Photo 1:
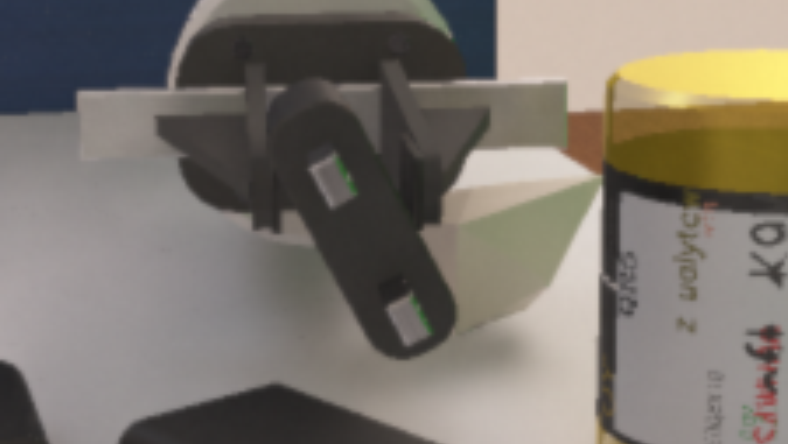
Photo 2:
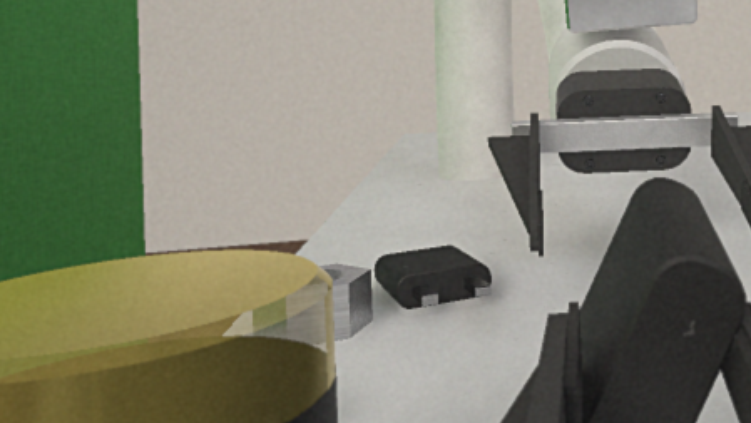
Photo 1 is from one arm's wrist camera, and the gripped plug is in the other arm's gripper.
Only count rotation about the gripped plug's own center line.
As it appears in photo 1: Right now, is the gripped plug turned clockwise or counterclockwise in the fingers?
counterclockwise
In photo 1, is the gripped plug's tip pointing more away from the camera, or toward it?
toward
